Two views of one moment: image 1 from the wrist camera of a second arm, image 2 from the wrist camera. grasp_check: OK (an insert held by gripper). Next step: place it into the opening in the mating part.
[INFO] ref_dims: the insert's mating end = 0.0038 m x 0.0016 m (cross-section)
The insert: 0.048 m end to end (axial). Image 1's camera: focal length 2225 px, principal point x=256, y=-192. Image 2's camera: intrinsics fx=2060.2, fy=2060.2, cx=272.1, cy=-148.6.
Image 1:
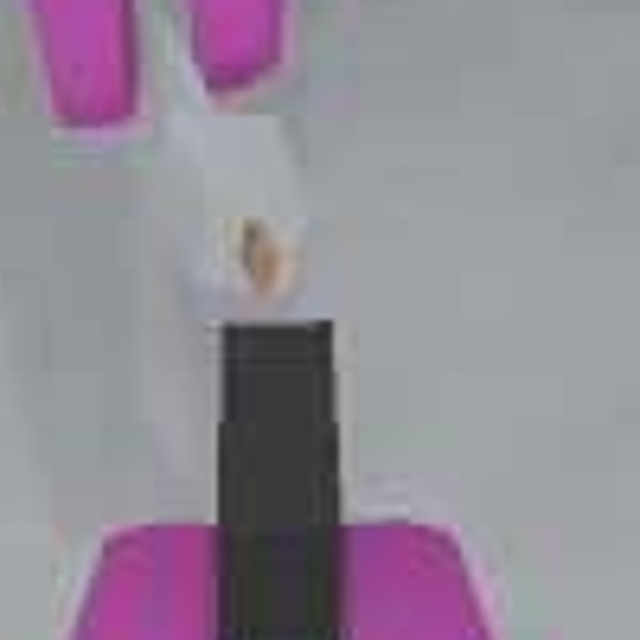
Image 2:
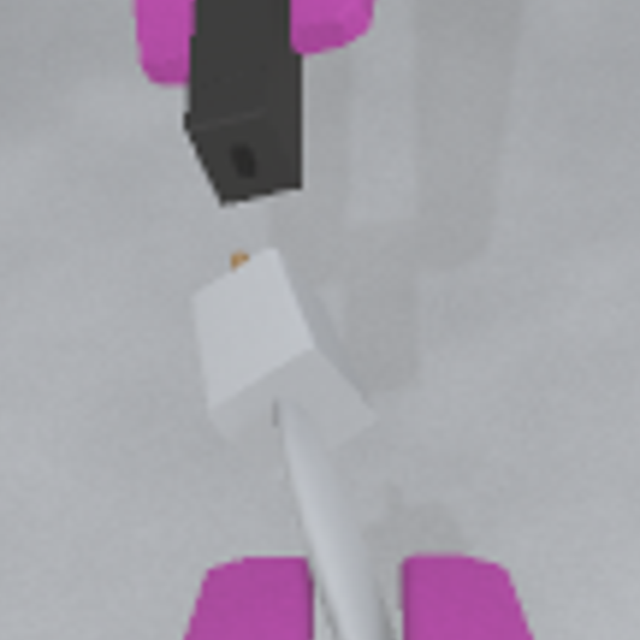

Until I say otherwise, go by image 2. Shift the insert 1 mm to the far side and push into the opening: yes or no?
No. Tilt the insert's back end 13.5 deg left and 5.3 deg to the far side, pivoting on its tip. Turn it 12.3 deg clockwise, as seen from its back end. Then make that move, and slide it straight in.
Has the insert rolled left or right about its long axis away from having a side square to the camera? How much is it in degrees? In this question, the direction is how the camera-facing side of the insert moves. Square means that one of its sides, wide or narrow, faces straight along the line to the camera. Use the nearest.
Unclear from this view: probably between 55.0 deg left and 10.0 deg left. A closer look or another angle would help.
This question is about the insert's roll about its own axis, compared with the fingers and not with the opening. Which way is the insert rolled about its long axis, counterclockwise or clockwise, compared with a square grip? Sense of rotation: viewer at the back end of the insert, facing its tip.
Counterclockwise
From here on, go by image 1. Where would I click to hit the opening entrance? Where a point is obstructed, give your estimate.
x=277, y=379
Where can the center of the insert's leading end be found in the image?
x=266, y=271
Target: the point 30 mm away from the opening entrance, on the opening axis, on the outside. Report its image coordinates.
x=275, y=181
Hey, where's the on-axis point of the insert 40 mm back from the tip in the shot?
x=160, y=59
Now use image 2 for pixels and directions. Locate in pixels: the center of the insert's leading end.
x=245, y=265
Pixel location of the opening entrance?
x=243, y=161
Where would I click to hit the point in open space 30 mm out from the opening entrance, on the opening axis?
x=232, y=425
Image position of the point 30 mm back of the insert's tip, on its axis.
x=332, y=536
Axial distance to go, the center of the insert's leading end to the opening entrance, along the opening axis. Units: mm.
14 mm
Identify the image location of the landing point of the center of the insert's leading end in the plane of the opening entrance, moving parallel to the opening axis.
x=249, y=153
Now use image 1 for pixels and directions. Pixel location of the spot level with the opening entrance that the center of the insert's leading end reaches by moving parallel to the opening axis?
x=266, y=370
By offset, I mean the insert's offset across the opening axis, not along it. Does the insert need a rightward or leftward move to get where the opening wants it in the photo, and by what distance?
Rightward, 1 mm
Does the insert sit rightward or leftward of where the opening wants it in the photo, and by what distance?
Leftward, 1 mm
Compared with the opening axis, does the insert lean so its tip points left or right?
Right
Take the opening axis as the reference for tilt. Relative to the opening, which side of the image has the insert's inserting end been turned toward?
Right
